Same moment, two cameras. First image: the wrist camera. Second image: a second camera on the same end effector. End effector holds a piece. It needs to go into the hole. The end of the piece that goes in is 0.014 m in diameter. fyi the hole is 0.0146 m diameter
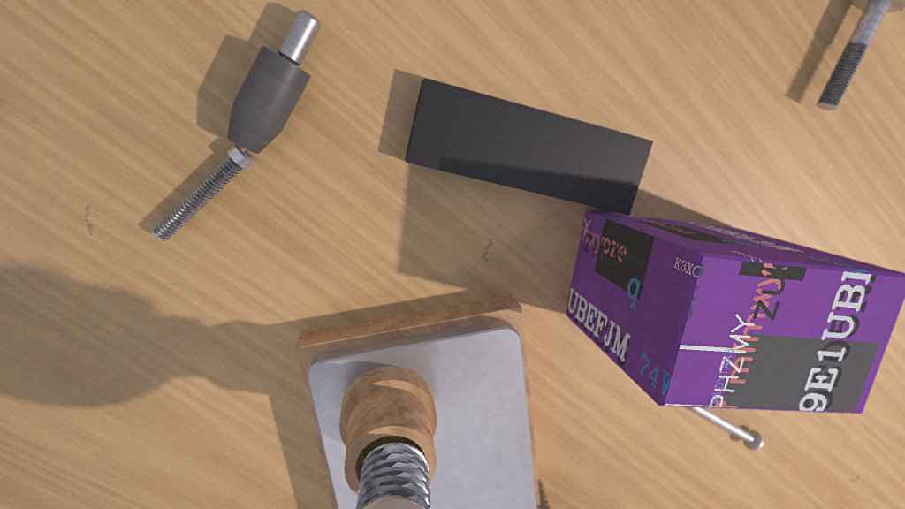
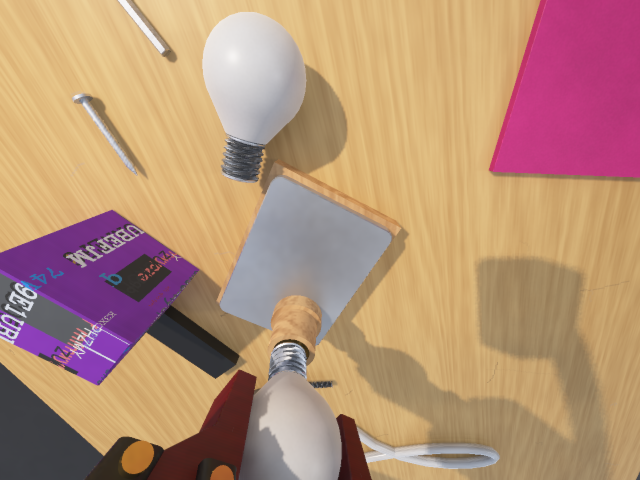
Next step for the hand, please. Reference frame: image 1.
Tilt the piece's back end 4° right and 7° toward the camera, pivoting on its leading end. Shift the piece 0.8 mm left. Then push it straight in.
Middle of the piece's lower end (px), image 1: [395, 467]
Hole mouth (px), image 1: [391, 466]
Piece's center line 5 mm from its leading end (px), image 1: [394, 486]
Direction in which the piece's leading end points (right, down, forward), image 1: [-0.09, -0.36, 0.93]
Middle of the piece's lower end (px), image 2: [288, 354]
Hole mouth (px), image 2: [291, 352]
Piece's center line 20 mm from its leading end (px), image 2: [286, 403]
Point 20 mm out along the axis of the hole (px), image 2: [282, 403]
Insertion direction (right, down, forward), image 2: [0.04, -0.42, 0.91]
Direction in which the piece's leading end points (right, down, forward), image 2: [-0.09, -0.36, 0.93]
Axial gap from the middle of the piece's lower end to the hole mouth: 1.0 mm
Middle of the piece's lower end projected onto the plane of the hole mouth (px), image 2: [288, 352]
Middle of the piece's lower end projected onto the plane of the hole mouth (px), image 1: [394, 463]
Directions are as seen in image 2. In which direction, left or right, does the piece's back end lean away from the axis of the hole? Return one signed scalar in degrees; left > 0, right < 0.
-6
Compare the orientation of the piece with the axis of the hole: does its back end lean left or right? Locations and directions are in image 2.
Right
